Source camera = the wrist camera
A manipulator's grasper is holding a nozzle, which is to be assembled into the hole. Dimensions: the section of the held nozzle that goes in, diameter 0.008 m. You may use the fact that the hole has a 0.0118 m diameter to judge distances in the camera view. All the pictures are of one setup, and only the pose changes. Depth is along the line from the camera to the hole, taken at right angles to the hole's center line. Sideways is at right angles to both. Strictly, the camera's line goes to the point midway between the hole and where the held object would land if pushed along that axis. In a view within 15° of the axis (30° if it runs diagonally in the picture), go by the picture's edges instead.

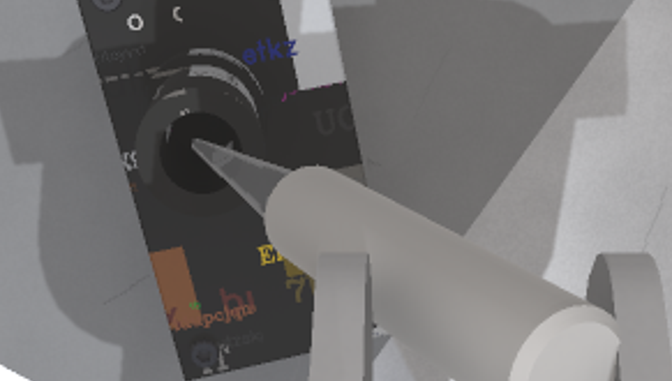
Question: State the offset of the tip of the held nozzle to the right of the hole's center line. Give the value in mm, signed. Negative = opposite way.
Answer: -0.5

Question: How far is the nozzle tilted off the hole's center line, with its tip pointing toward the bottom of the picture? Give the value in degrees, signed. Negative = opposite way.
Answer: -4

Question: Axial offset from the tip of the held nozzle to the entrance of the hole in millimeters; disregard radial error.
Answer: Can't tell exactly from nearly end-on: about 0 to 8 mm. A look from the side would settle it.

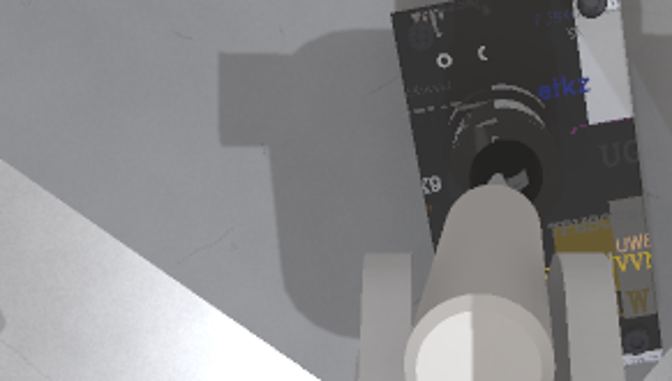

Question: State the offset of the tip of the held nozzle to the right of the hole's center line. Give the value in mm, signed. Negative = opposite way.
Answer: -1.4

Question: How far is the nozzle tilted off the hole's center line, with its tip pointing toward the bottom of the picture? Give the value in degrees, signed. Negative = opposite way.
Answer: -1

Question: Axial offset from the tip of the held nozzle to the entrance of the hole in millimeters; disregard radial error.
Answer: Can't tell exactly from nearly end-on: about 0 to 14 mm. A look from the side would settle it.

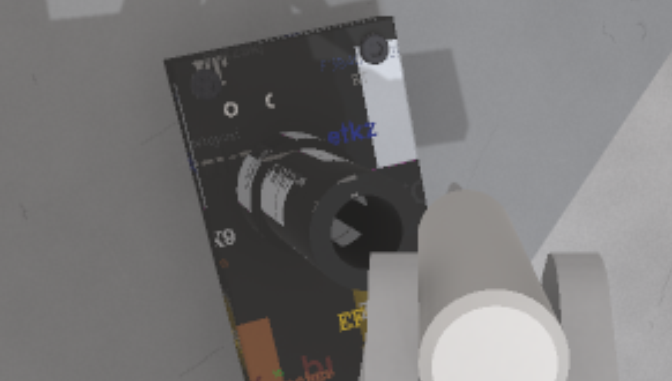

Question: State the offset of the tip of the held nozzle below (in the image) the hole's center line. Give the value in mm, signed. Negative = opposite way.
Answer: -11.9

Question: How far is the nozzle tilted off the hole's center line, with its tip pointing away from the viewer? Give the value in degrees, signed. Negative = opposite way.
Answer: +17
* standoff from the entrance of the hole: 5.6 mm

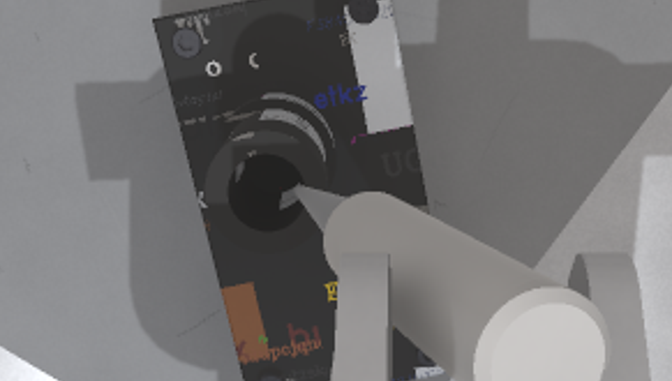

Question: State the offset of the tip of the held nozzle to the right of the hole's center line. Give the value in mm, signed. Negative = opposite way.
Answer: +4.9

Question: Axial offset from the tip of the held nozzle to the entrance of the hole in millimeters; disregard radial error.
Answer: Can't tell exactly from nearly end-on: about 0 to 8 mm. A look from the side would settle it.

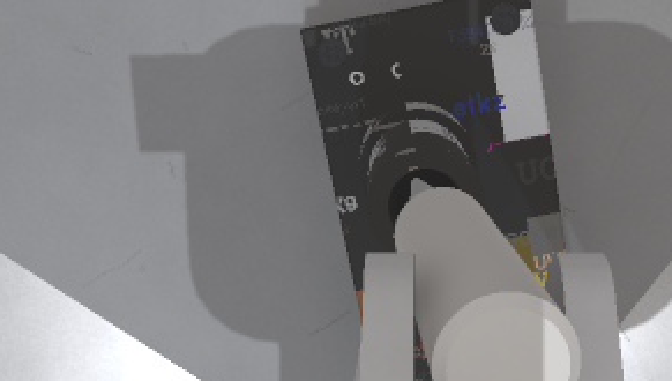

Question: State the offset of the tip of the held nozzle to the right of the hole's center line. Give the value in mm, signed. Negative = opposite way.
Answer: -1.5

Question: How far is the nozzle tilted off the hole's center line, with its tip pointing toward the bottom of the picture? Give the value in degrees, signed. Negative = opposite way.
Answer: 0

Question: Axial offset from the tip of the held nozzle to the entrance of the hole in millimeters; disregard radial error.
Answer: Can't tell exactly from nearly end-on: about 0 to 9 mm. A look from the side would settle it.

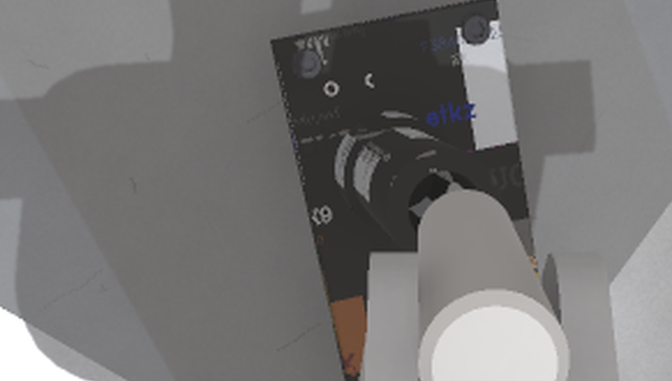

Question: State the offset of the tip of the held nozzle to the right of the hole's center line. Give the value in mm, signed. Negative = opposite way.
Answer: +0.8

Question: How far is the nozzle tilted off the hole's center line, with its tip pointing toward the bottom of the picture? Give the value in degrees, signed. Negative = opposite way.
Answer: -1
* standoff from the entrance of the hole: 2.7 mm
